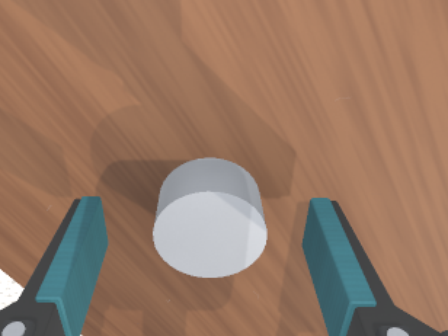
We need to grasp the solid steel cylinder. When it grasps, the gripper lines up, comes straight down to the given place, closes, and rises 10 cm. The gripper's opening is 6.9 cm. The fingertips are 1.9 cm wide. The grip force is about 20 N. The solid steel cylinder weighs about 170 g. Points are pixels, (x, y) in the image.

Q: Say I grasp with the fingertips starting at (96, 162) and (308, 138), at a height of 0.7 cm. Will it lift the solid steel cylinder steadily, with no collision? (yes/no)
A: no
